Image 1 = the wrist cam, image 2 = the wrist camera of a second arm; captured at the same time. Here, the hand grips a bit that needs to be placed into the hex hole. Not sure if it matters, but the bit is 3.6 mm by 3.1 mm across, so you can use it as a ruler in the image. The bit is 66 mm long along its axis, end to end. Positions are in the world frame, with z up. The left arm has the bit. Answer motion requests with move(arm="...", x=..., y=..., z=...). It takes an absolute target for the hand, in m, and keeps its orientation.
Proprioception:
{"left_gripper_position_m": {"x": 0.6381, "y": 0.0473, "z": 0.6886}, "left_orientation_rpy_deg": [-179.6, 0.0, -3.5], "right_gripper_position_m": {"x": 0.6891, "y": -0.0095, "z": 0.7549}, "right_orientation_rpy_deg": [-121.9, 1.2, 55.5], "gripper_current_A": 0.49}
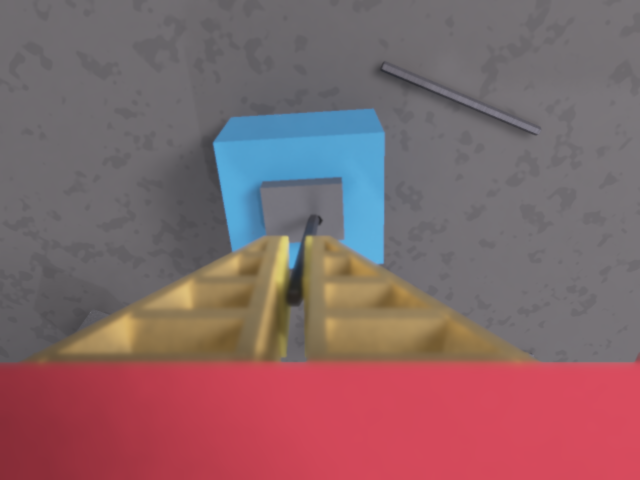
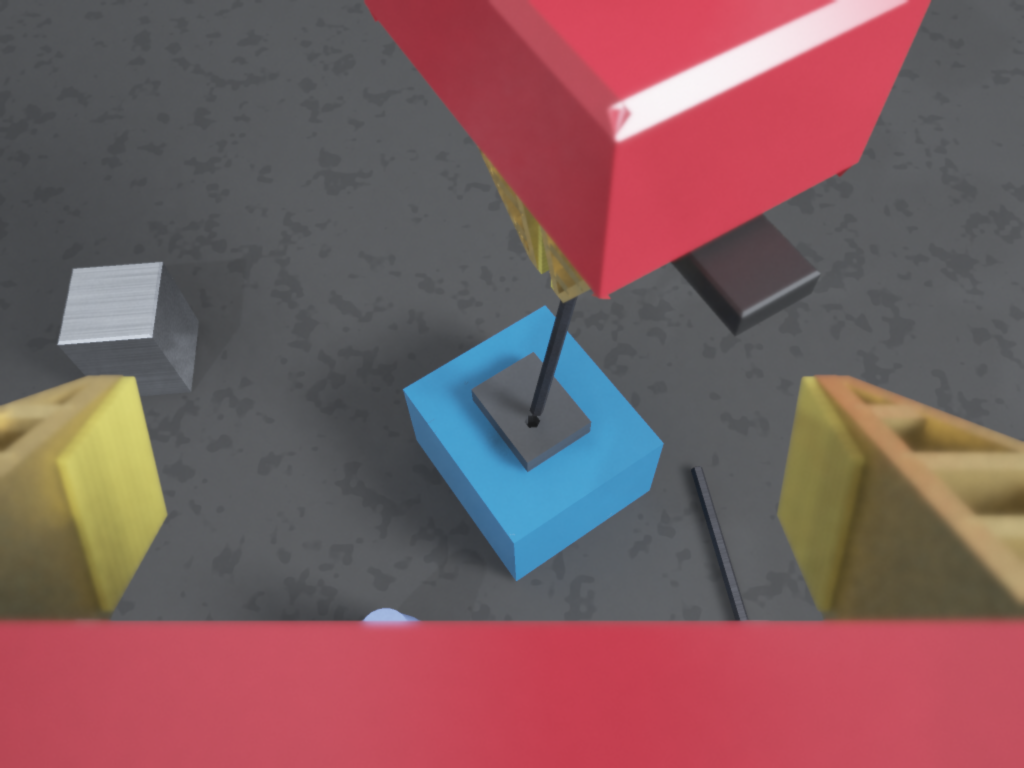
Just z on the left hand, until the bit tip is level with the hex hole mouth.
move(arm="left", x=0.6381, y=0.0473, z=0.6863)
